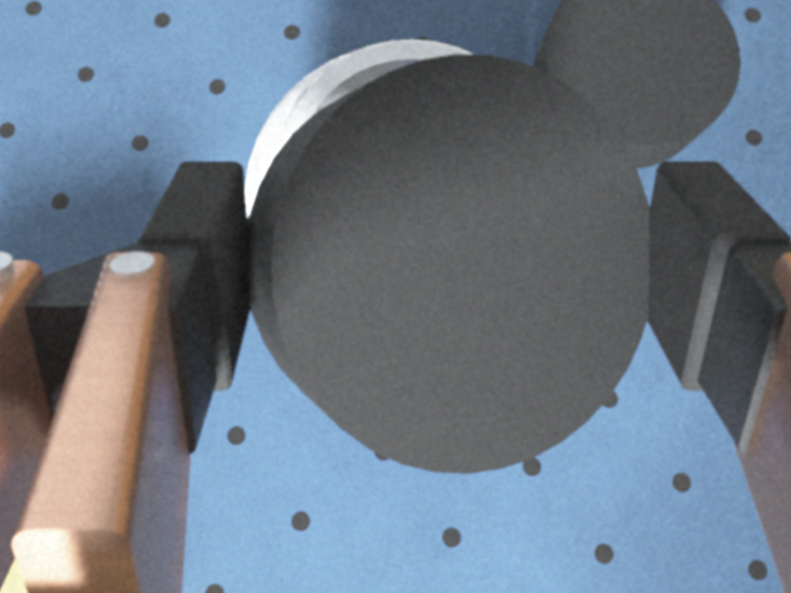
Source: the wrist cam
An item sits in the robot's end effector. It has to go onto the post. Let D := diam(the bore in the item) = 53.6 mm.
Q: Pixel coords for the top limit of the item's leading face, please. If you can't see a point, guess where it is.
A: (431,83)

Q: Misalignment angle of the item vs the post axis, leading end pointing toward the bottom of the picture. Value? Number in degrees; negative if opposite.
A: -14

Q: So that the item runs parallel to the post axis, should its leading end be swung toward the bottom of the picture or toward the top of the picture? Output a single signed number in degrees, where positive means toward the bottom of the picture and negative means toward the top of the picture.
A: 14

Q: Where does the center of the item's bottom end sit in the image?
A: (418,256)

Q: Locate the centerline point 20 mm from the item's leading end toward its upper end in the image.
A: (469,263)

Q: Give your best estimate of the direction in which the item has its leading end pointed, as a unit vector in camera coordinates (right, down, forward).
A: [-0.31, -0.02, 0.95]

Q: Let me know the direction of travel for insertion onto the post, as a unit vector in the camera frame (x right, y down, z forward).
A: [0.00, 0.23, 0.97]

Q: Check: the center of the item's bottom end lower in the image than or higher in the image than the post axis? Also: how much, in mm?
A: lower, 21.1 mm

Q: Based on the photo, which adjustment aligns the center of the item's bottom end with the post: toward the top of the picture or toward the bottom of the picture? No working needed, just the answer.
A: up

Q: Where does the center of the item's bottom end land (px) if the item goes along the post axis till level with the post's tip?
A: (413,274)

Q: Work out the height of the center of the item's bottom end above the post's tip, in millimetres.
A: 15.4 mm

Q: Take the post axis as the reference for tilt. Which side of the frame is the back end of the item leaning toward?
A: Right

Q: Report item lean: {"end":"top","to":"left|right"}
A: {"end":"top","to":"right"}

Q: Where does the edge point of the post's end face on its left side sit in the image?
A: (280,163)

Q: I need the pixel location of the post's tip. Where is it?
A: (412,163)
